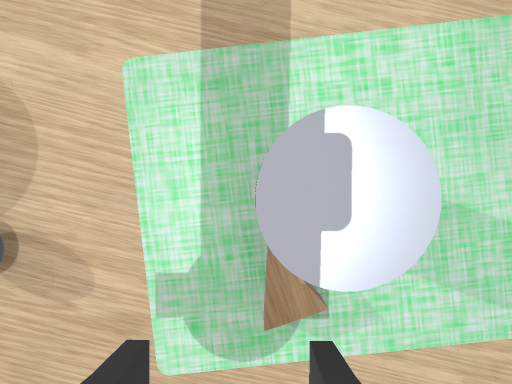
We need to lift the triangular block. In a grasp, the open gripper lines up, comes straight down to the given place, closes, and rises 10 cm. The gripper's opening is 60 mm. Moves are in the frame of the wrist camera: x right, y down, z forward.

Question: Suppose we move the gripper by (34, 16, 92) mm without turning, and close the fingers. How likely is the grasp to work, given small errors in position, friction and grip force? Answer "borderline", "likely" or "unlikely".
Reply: borderline
